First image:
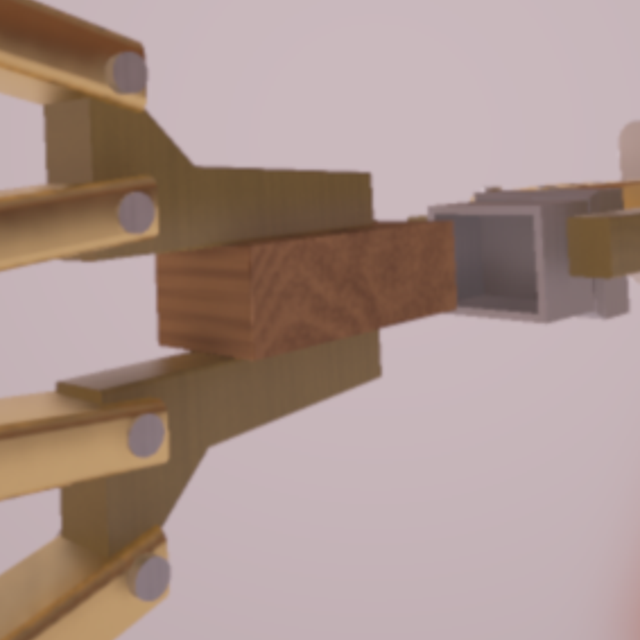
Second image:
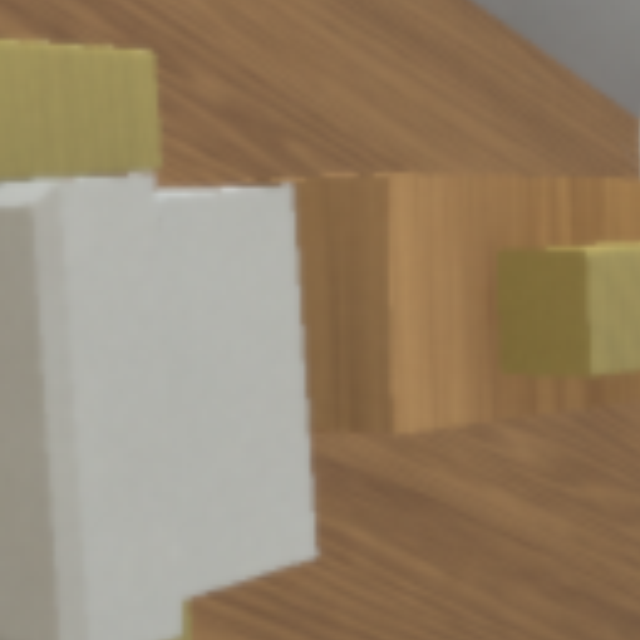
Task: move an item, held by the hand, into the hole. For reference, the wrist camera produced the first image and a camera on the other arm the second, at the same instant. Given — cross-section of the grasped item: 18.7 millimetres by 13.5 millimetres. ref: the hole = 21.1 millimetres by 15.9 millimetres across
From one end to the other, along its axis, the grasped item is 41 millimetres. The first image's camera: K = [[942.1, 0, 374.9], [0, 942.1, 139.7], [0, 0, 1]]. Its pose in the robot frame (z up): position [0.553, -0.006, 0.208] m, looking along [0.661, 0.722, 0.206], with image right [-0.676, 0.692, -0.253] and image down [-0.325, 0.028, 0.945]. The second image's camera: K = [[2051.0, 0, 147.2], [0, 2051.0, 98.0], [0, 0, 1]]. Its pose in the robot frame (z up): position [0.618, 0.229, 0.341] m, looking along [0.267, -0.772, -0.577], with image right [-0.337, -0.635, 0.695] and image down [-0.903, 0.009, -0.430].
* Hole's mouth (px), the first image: [483, 261]
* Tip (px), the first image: [407, 262]
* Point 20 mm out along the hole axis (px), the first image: [401, 276]
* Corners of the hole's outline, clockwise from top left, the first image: [433, 214], [533, 214], [538, 314], [438, 305]
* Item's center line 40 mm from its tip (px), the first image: [207, 297]
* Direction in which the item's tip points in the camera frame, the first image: [0.65, -0.01, 0.76]
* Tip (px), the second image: [316, 302]
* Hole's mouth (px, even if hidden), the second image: [194, 366]
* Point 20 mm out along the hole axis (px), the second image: [369, 332]
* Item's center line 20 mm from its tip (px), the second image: [466, 294]
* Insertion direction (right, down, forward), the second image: [-0.67, 0.03, -0.74]
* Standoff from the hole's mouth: 15.8 mm
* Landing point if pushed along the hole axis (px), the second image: [176, 326]
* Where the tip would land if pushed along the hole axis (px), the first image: [470, 252]

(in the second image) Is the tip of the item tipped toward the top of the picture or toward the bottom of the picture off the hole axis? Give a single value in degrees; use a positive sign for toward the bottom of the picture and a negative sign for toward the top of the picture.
-4

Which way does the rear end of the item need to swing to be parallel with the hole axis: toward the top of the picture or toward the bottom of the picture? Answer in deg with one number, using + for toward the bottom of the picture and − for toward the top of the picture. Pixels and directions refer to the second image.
-4
